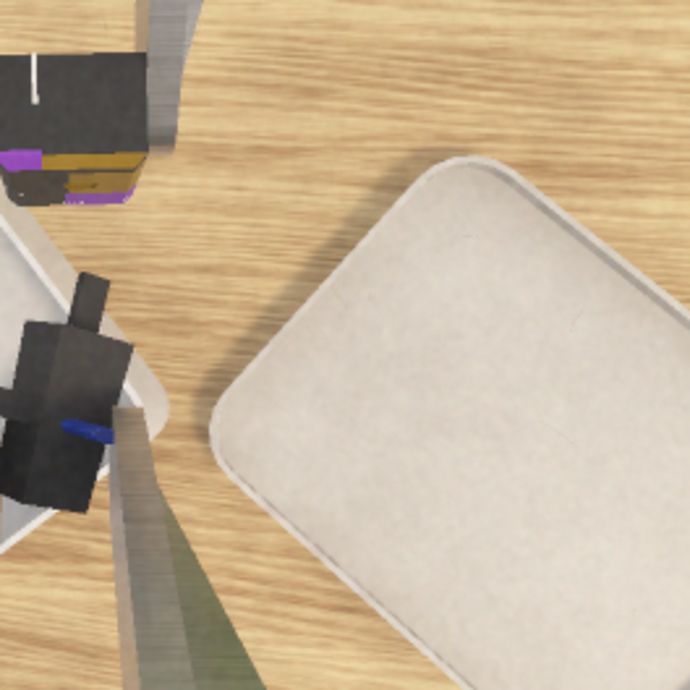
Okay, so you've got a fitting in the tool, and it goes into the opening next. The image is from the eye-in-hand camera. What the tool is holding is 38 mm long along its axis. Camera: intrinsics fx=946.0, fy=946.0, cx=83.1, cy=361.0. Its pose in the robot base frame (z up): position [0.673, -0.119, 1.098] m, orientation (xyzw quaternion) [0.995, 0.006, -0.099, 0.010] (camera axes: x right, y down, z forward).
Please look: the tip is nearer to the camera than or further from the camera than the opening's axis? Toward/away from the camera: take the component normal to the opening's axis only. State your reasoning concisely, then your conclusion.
Tip at (92, 275), opening at (80, 186)
Gap along the axis ≈ 13.5 mm
Pushed straight in, it lands at (90, 193)
Its miss has a component of 7.6 px further from the camera
Scale that way ≈ 1.19 px/mm
Offset = 7.6 / 1.19 = 6.4 mm
=> further
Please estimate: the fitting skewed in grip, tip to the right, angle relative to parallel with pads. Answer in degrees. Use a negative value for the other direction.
14
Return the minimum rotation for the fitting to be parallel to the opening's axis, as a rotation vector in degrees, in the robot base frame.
[5, 1, 14]
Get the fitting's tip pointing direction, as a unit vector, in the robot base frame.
[0.20, 0.97, -0.11]
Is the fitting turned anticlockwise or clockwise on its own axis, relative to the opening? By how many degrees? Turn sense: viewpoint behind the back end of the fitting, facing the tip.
Hard to tell from this view: probably between 62 degrees clockwise and 25 degrees clockwise. A closer look or another angle would help.
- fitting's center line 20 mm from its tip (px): (64, 394)
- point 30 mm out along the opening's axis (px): (85, 376)
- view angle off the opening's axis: 79 degrees
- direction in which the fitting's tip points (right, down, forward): [0.23, -0.97, 0.04]
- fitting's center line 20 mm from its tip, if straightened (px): (96, 397)
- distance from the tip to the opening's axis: 6.6 mm
